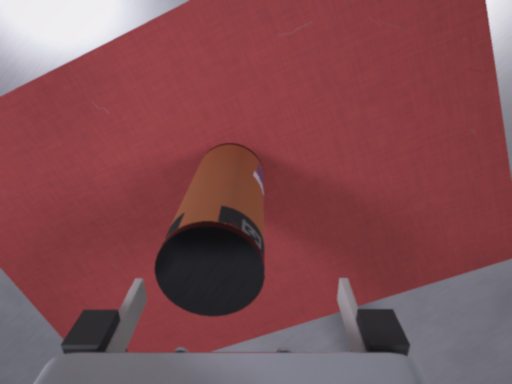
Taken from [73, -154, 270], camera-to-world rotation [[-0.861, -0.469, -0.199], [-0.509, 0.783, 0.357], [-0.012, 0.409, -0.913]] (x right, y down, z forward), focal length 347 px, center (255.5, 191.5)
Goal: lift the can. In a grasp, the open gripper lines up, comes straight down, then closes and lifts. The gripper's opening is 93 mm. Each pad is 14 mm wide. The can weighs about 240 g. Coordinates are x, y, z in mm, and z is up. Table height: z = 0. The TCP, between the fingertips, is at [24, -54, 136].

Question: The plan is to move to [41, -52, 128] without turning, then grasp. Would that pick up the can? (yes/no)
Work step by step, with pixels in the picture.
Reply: Open fingertips: [117, 267] and [304, 267]
Their height above the table: 128 mm
Way in: clear.
The fingers overlap it by 6 mm from their tips.
Width at the pads: 52 mm
Once gripped, the pads press on it head-on.
Weight: about 240 g
Center of mass: [223, 210], 1 mm horizontally from the middle of where it's gripped
The pads can hold that.
Answer: yes

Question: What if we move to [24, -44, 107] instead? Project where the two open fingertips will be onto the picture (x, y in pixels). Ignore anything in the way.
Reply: [154, 267] and [317, 266]

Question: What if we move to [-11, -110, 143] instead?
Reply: [266, 243] and [485, 242]
